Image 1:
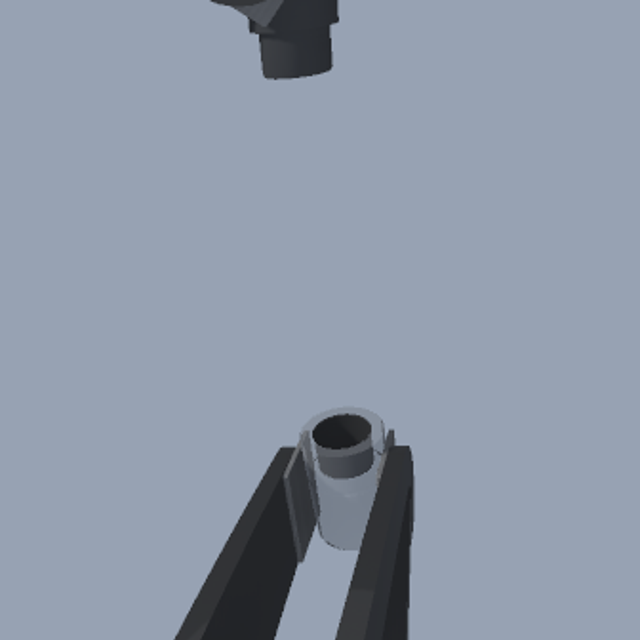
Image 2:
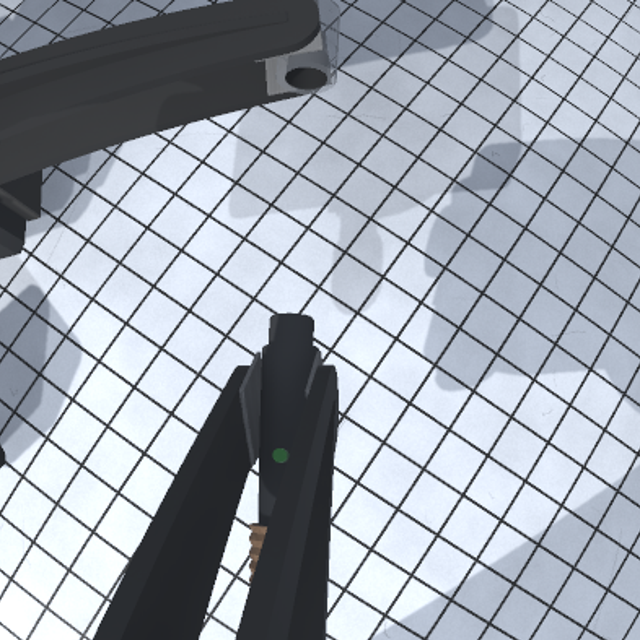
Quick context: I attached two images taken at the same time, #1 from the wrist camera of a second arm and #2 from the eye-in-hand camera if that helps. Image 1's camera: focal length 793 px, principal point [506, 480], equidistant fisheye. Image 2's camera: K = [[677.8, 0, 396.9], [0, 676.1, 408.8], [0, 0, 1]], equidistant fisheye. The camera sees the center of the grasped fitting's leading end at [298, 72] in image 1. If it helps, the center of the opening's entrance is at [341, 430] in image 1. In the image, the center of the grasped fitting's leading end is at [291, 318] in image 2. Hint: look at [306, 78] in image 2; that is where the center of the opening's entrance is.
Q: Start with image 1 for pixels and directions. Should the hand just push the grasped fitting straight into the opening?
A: Yes. It's lined up and straight, so slide it straight in.
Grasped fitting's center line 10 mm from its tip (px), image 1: [292, 6]
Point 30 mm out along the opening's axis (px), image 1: [320, 281]
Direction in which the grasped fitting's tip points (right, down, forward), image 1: [0.00, 0.77, 0.64]
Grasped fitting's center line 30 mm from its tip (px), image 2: [287, 449]
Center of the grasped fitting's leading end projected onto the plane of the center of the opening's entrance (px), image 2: [306, 78]
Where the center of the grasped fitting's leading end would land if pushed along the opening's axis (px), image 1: [341, 430]
